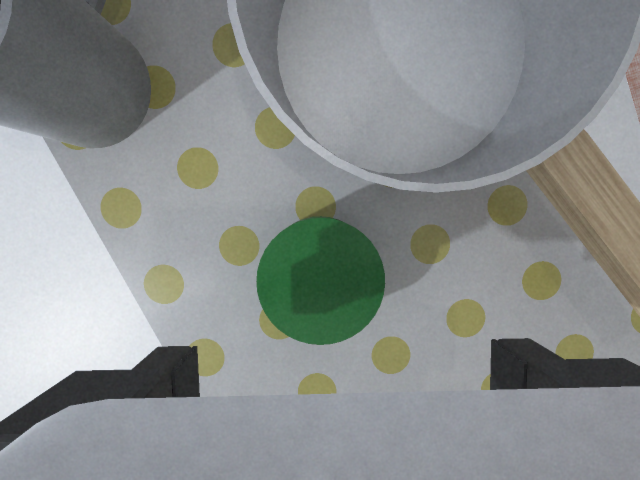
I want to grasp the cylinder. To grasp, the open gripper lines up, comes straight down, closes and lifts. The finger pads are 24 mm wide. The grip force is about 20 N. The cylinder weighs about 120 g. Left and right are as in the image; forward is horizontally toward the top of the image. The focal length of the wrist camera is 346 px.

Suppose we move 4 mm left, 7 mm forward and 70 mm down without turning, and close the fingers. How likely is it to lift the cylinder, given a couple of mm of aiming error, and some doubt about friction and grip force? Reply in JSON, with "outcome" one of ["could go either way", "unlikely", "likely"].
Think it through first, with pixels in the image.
Open fingertips: (232, 306) and (420, 302)
Their height above the table: 18 mm
Way in: clear.
The fingers overlap it by 23 mm from their tips.
Width at the pads: 62 mm
Once gripped, the pads press on it about 10° from head-on.
Weight: about 120 g
Center of mass: (320, 274), 18 mm horizontally from the middle of where it's gripped
The pads can hold that.
Answer: {"outcome": "likely"}

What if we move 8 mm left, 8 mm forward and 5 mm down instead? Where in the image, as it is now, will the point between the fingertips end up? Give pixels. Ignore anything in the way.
(323, 348)

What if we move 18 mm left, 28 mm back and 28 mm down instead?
(299, 403)

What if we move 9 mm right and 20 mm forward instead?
(370, 321)

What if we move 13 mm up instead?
(348, 393)
